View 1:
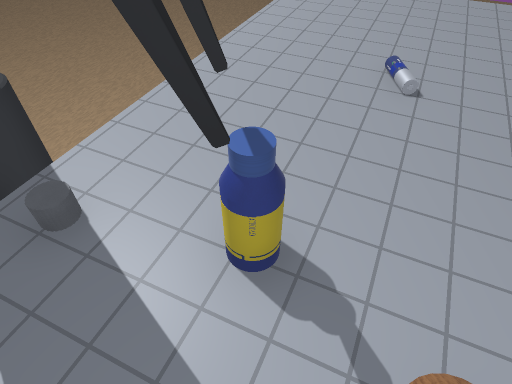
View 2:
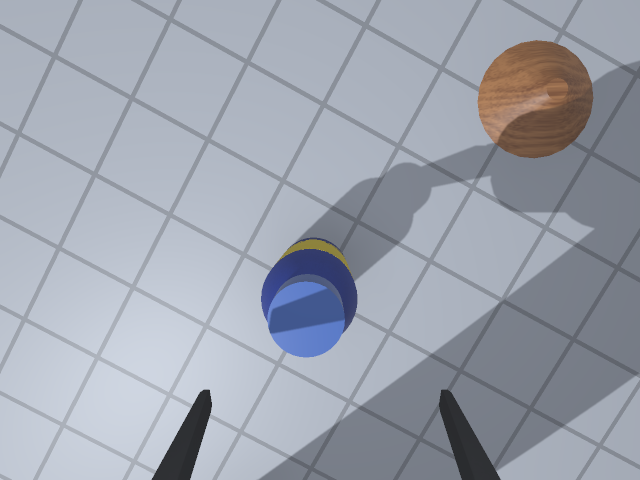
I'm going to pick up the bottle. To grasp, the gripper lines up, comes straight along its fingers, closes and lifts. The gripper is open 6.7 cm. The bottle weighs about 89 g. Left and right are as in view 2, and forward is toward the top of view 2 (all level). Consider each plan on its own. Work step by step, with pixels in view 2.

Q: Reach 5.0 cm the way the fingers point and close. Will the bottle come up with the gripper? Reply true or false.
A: Open fingertips: (241, 301) and (407, 301)
Their height above the table: 8.7 cm
Way in: clear.
The fingers overlap it by 2.0 cm from their tips.
Width at the pads: 3.0 cm
Once gripped, the pads press on it about 30° from head-on.
Weight: about 89 g
Center of mass: (311, 286)
The pads can hold that.
Answer: true

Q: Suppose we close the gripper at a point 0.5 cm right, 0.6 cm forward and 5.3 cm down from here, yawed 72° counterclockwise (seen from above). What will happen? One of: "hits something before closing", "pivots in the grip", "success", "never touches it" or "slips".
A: Open fingertips: (311, 396) and (360, 248)
Their height above the table: 8.1 cm
Way in: clear.
The fingers overlap it by 1.2 cm from their tips.
They meet a corner or a slope.
That's too steep for friction to hold.
Answer: slips

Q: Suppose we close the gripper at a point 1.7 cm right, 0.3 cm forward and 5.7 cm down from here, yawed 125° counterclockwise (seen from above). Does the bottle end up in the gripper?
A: Open fingertips: (319, 265) and (409, 389)
Their height above the table: 7.7 cm
Way in: a finger hits the bottle at (317, 268).
Answer: No.

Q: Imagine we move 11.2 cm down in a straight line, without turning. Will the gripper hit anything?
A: Path of the gripper's tip: (325, 397) to (324, 303)
Height above the table: 13.4 cm to 2.2 cm
Nothing is in the way.
Answer: No.

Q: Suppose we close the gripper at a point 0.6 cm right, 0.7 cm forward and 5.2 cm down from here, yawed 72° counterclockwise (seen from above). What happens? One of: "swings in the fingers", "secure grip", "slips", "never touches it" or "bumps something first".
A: Open fingertips: (313, 394) and (363, 245)
Their height above the table: 8.2 cm
Way in: clear.
The fingers overlap it by 1.0 cm from their tips.
They meet a corner or a slope.
That's too steep for friction to hold.
Answer: slips

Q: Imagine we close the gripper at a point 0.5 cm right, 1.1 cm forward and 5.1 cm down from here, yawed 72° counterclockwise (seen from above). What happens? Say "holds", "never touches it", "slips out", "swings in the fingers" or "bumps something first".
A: Open fingertips: (311, 387) and (361, 236)
Their height above the table: 8.3 cm
Way in: clear.
The fingers overlap it by 1.6 cm from their tips.
They meet a corner or a slope.
That's too steep for friction to hold.
Answer: slips out
